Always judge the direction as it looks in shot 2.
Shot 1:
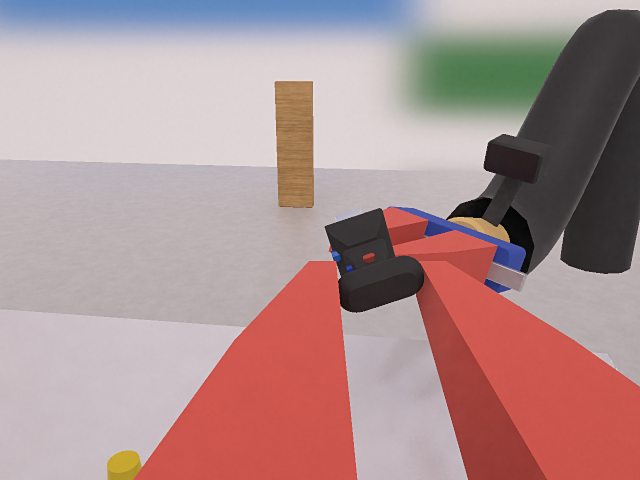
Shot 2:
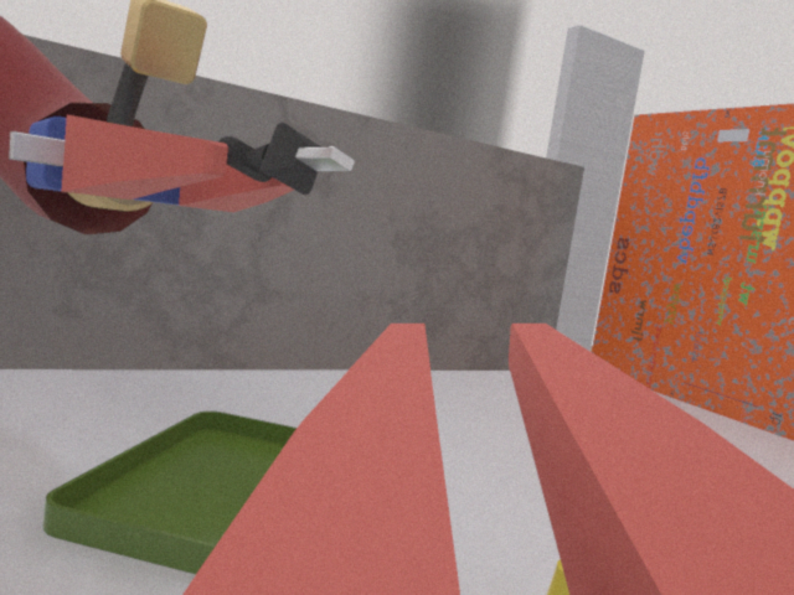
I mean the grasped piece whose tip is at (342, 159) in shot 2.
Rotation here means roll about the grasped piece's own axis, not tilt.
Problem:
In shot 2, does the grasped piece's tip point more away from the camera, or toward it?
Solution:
toward

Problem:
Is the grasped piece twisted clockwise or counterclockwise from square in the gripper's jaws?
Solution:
clockwise
